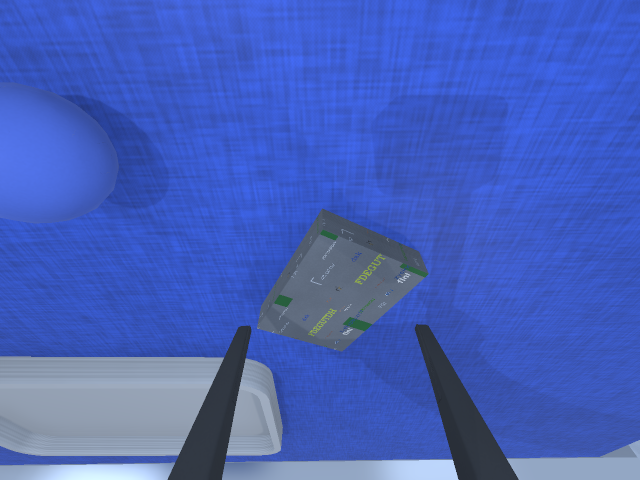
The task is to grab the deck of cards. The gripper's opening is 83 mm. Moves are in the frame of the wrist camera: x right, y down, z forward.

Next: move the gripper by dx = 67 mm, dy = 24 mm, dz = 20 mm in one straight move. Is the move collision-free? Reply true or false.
true
